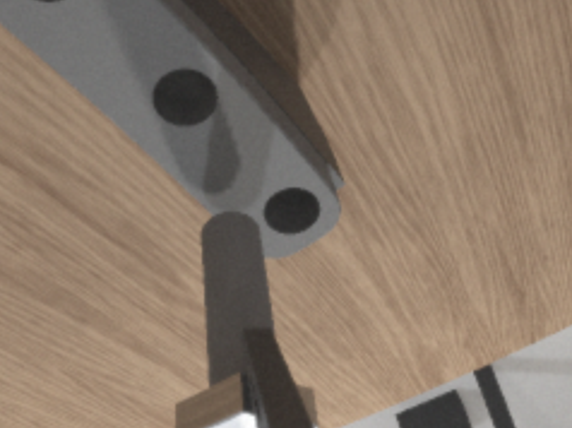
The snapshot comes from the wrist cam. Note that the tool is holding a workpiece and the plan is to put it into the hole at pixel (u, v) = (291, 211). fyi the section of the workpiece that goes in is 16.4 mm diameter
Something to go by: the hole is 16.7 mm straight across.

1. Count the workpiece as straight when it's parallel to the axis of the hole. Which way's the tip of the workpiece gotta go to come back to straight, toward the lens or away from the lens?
Away

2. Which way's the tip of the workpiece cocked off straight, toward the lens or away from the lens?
Toward

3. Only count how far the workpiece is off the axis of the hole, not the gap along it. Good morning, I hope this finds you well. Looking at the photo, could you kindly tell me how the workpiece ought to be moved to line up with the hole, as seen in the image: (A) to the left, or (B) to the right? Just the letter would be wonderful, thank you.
B

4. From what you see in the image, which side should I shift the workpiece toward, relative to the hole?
The right
